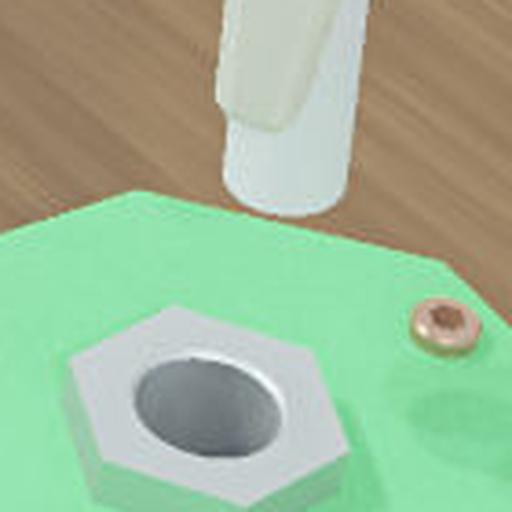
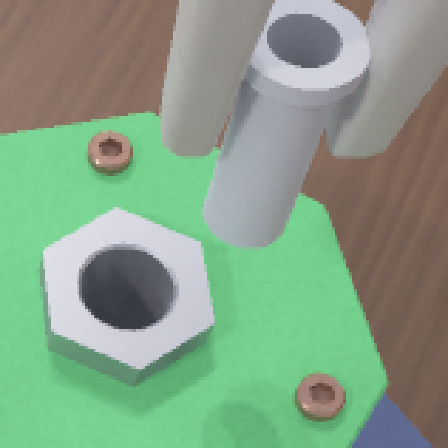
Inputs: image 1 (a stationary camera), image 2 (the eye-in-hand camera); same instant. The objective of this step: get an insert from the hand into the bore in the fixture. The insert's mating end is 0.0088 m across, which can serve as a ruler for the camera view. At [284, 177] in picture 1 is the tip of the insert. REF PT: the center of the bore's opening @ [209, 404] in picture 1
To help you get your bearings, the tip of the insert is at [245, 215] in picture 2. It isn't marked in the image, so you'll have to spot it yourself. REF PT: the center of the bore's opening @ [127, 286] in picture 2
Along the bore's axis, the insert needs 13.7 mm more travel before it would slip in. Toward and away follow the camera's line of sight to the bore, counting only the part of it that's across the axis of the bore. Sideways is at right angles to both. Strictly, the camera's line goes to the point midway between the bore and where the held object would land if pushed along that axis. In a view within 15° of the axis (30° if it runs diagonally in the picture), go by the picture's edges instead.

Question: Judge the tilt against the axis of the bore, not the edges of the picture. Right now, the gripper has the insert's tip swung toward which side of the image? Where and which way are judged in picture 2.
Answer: Right

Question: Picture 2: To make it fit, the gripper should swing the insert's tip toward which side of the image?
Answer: Left

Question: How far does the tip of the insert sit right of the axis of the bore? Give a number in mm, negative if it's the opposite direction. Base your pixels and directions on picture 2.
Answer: 9

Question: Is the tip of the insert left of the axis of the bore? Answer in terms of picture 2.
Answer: no

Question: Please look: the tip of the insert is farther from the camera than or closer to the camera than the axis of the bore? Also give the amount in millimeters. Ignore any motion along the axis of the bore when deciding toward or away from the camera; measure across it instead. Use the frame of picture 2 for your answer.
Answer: farther, 4 mm

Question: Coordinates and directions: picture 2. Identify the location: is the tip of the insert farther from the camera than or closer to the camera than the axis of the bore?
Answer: farther

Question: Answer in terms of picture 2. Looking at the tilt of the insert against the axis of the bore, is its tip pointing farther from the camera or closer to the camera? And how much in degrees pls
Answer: closer, 5°
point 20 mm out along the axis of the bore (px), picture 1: [261, 189]
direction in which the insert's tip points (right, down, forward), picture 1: [-0.11, 0.79, 0.61]
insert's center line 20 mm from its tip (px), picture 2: [294, 71]
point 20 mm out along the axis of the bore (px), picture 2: [160, 181]
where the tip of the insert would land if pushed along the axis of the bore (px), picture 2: [216, 283]
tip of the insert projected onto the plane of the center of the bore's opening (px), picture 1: [249, 322]

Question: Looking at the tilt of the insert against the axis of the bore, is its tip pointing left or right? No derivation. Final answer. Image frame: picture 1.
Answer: right

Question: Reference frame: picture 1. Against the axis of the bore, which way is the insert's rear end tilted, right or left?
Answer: left
